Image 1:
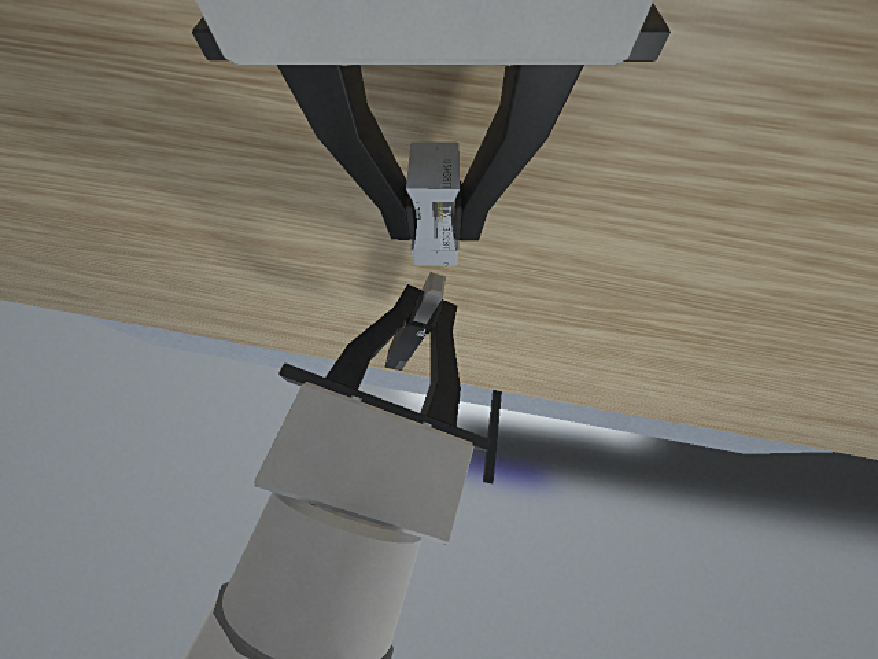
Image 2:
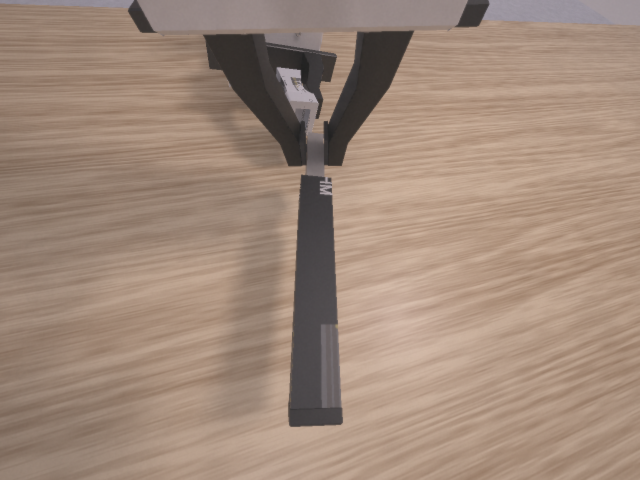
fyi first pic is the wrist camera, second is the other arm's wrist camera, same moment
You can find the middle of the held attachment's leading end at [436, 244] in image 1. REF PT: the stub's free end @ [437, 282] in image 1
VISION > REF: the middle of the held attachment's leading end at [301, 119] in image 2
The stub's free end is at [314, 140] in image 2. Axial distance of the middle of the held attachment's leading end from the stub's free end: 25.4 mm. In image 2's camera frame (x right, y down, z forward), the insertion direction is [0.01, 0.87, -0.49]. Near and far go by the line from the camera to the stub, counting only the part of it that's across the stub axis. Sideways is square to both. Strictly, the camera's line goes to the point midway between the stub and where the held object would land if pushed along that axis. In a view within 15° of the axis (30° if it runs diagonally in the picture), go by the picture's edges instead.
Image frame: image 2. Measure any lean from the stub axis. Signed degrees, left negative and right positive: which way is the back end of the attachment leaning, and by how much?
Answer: -18°

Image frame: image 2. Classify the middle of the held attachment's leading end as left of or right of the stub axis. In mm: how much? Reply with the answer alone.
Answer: left, 9.2 mm

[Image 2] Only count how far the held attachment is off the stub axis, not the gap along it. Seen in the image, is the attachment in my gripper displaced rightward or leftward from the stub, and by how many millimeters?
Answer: Leftward, 9.2 mm

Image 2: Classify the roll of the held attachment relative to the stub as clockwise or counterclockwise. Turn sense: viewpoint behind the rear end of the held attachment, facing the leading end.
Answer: counterclockwise

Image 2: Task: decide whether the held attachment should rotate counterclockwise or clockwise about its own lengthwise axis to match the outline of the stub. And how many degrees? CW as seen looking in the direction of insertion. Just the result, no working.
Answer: clockwise, 6°

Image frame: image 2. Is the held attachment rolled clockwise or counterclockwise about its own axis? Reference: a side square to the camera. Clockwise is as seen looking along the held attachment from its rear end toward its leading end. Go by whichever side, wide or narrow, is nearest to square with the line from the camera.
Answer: counterclockwise

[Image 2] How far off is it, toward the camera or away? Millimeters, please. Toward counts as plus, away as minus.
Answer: -2.9 mm

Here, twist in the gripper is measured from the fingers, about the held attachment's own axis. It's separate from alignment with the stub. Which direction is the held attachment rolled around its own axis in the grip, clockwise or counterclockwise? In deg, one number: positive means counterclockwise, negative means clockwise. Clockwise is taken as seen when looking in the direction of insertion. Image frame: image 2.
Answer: 0
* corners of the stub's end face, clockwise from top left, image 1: [434, 273], [443, 276], [441, 292], [431, 289]
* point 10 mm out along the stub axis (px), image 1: [443, 272]
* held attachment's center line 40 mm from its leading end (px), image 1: [433, 168]
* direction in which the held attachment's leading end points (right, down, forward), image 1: [0.01, 0.44, 0.90]
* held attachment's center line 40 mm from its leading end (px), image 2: [287, 87]
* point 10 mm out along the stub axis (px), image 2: [314, 130]
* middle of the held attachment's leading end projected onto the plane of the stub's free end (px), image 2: [300, 143]
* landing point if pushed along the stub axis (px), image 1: [423, 273]

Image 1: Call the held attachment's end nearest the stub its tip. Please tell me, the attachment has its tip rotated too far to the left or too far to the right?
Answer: Too far to the right.

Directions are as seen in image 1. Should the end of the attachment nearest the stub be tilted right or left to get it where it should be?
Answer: left
